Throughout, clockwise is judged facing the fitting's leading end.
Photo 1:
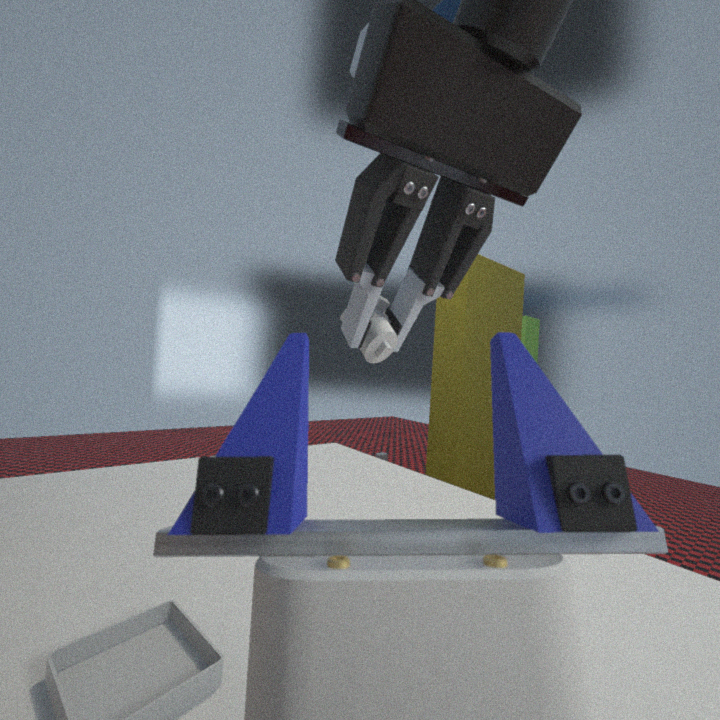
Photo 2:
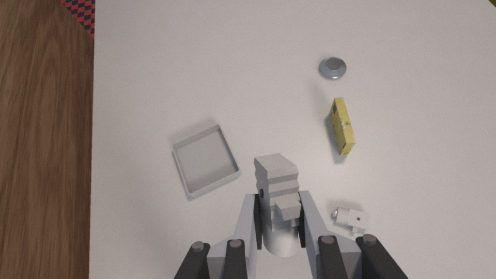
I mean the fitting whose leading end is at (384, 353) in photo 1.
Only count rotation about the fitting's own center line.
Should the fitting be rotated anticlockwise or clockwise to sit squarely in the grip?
anticlockwise
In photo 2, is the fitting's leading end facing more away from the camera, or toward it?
away
